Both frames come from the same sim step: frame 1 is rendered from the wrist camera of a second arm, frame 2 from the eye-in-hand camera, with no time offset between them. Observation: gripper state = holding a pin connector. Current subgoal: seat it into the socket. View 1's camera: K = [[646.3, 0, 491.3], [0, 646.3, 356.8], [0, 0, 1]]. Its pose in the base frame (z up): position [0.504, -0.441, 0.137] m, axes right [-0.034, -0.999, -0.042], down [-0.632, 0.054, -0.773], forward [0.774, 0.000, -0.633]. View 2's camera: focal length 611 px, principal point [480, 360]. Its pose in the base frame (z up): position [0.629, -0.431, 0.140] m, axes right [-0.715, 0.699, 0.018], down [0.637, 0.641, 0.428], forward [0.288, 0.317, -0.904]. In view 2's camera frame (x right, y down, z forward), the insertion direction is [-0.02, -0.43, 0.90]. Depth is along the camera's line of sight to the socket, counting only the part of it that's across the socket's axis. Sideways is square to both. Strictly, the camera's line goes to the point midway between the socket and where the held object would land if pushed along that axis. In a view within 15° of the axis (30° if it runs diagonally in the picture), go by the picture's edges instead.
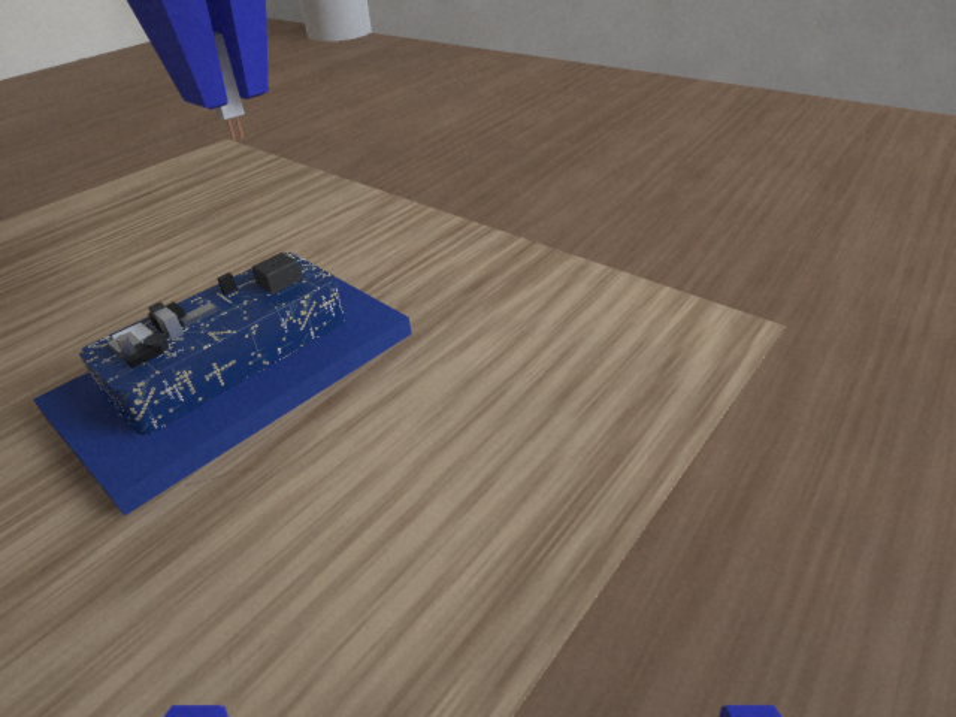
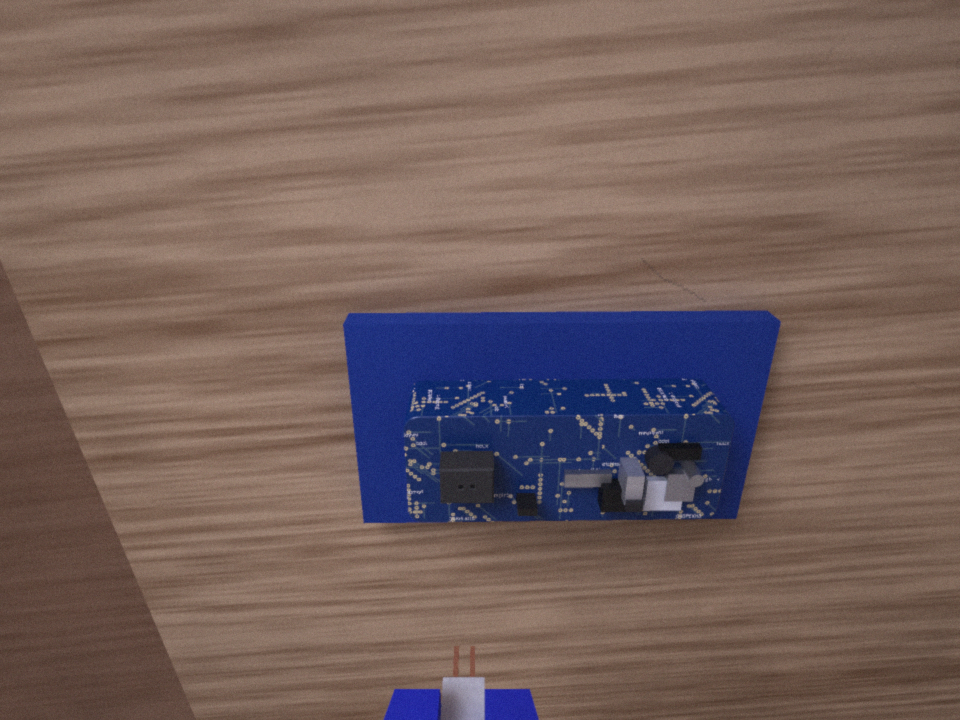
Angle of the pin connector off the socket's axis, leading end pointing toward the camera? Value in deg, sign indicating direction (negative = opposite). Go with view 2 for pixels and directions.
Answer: 2.3
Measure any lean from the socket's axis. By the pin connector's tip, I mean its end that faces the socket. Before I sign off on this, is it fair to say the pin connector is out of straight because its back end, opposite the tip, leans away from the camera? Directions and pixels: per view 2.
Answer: Yes
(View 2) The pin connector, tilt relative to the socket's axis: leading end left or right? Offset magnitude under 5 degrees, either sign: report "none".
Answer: none
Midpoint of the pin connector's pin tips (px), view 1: [238, 138]
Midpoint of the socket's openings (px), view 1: [274, 263]
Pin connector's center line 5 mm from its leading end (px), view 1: [232, 120]
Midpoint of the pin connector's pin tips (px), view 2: [464, 647]
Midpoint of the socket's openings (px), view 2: [467, 487]
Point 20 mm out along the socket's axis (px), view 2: [466, 552]
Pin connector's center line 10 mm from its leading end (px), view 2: [463, 708]
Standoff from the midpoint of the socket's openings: 40.4 mm
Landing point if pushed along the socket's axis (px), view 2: [465, 489]
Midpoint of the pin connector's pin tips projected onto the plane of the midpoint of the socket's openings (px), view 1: [274, 262]
